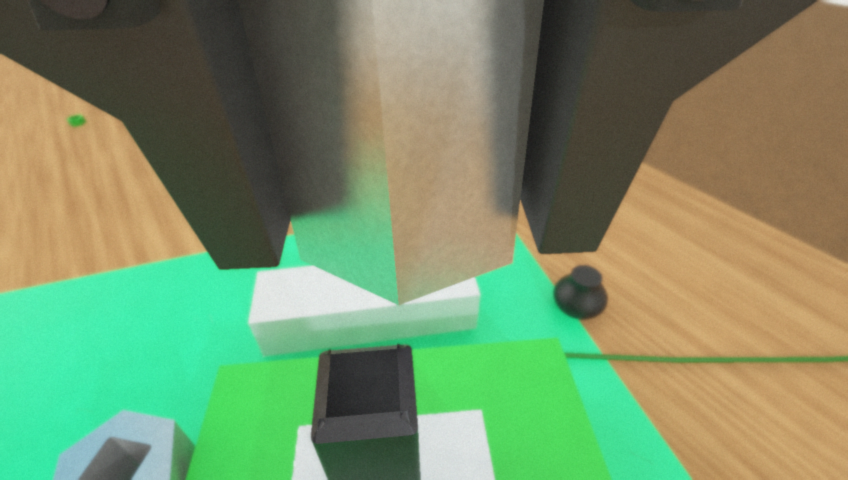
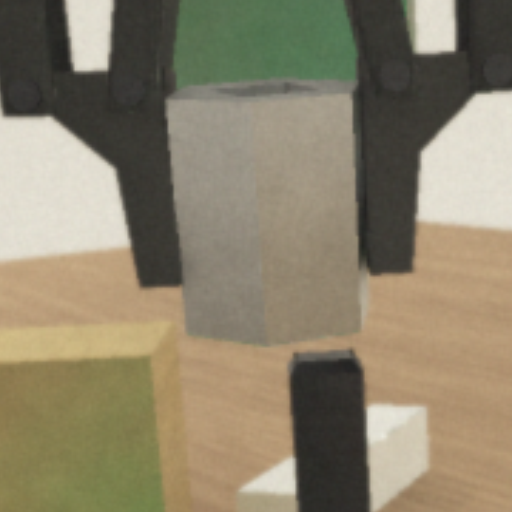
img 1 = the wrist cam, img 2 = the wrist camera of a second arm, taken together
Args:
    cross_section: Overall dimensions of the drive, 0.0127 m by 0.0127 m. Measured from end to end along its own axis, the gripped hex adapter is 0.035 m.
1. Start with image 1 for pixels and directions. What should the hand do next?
Tilt the gripped hex adapter's top 5° to the near side, pivoting on its lower end. Turn it 22° clockwise, as seen from its top. Move the gripped hex adapter 8.2 mm left and 17.7 mm to the near side. Then guide it straight on.
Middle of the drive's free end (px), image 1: [363, 381]
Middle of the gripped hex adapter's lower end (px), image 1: [410, 227]
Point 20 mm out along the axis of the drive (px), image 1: [340, 267]
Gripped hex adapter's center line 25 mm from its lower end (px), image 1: [399, 38]
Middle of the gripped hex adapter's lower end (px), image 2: [279, 321]
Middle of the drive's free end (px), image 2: [324, 355]
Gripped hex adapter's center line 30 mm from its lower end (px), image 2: [267, 124]
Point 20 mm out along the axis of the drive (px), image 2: [317, 235]
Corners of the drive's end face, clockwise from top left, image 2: [293, 351], [353, 348], [356, 358], [294, 362]
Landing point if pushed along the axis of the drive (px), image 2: [283, 378]
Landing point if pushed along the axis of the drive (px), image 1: [412, 272]
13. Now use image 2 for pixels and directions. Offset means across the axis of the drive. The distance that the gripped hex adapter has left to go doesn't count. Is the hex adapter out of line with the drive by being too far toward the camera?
Yes
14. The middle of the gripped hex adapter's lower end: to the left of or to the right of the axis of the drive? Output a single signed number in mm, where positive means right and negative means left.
-7.0
